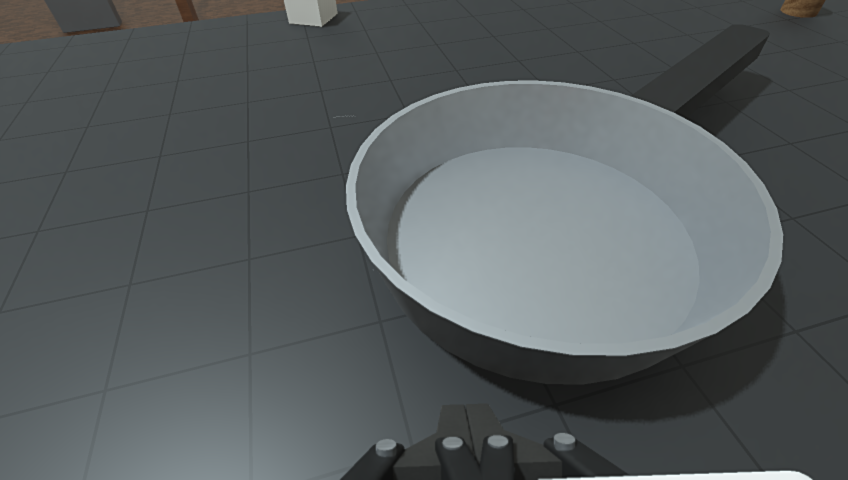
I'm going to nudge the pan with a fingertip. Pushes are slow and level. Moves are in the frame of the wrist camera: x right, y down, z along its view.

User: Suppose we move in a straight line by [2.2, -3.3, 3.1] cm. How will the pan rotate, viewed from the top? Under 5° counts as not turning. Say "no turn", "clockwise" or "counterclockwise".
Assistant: no turn

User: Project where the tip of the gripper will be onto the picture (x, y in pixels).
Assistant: [519, 293]
